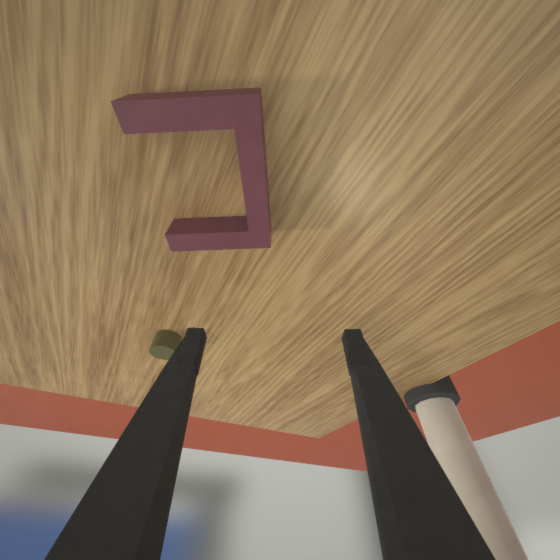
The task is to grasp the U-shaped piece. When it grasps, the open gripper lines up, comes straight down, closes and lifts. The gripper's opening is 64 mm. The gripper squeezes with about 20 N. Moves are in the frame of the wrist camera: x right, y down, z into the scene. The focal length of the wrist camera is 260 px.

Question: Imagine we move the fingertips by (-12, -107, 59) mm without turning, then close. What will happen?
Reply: It's held firmly, and lifts cleanly.

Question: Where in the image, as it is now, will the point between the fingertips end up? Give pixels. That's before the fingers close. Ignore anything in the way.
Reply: (258, 161)
